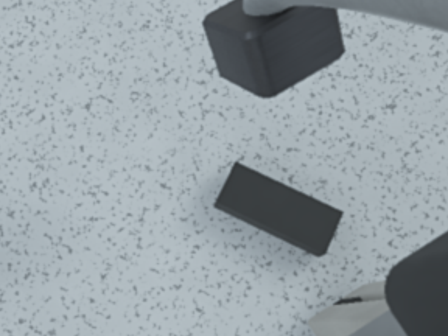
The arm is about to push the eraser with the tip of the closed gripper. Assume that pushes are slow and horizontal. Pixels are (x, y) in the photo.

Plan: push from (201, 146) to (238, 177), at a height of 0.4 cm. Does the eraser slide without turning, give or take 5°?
Yes
